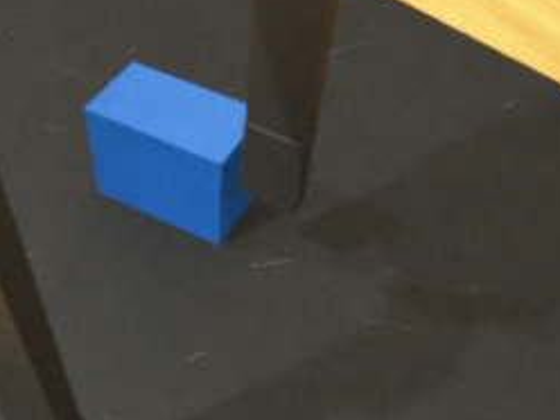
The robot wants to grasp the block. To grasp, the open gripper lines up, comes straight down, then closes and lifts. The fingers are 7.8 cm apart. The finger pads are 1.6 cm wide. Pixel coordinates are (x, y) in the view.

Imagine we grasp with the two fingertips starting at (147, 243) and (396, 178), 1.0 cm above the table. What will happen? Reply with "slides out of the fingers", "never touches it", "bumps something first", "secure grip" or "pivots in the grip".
slides out of the fingers
